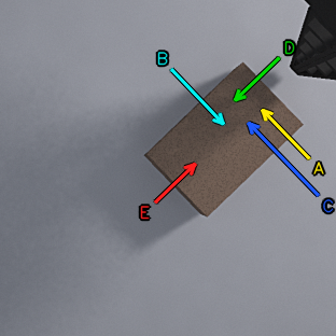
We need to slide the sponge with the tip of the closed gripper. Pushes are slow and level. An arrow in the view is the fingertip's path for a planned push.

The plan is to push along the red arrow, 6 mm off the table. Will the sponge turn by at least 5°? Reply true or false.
false
